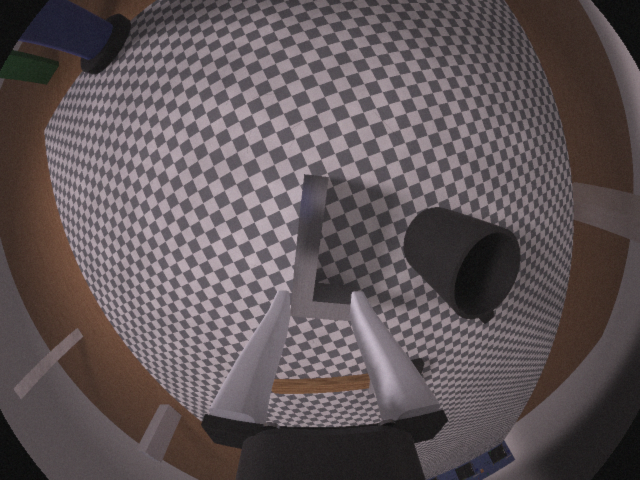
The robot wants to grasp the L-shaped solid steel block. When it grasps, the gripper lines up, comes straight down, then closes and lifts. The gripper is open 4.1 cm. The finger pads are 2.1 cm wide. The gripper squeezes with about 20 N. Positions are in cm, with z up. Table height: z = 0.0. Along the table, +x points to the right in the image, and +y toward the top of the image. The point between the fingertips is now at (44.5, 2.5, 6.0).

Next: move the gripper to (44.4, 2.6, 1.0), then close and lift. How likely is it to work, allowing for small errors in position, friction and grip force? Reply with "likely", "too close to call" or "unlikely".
too close to call
